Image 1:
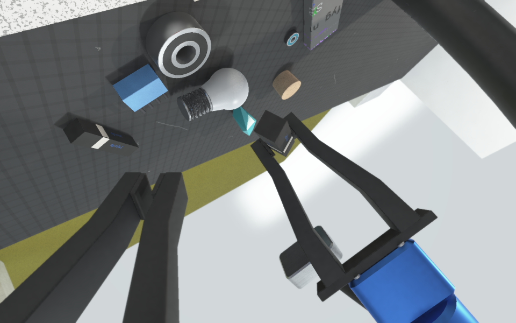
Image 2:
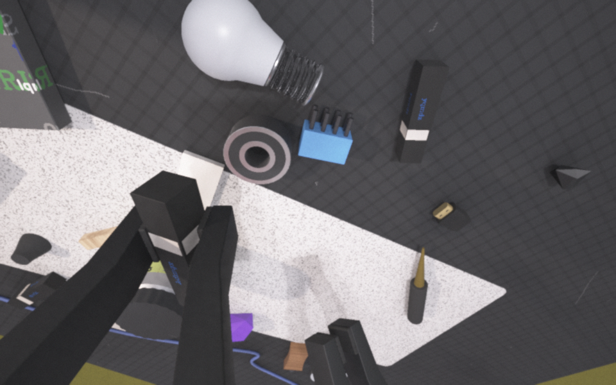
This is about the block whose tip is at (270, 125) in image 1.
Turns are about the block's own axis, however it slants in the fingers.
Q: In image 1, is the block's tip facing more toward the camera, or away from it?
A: toward

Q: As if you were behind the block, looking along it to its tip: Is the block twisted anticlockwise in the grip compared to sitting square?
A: no

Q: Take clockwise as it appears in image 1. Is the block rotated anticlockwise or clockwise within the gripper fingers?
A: anticlockwise

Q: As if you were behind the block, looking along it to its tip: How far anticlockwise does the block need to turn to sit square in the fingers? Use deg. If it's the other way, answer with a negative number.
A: +22.0
